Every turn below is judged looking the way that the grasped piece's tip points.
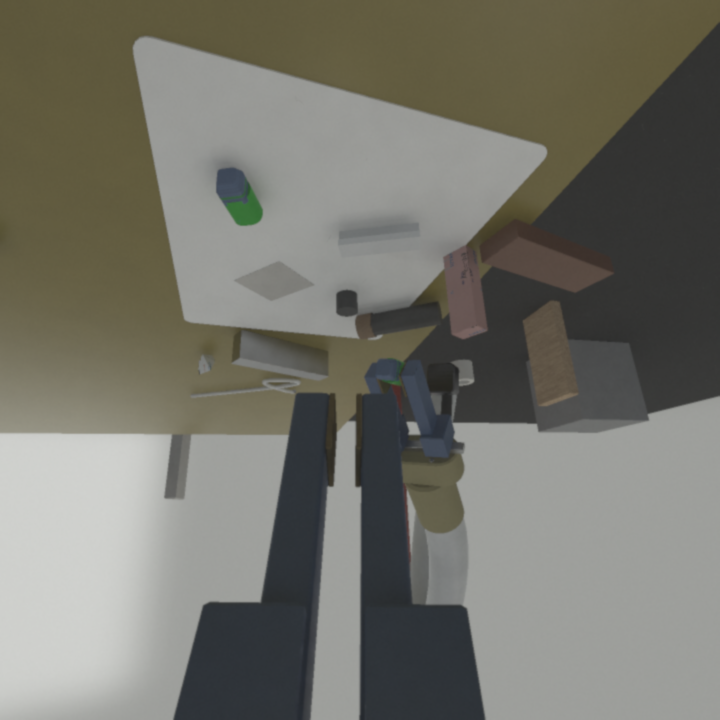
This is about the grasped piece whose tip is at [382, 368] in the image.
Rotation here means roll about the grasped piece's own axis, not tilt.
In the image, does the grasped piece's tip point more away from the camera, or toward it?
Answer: Toward
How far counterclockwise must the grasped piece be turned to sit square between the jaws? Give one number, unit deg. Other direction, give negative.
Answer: -6
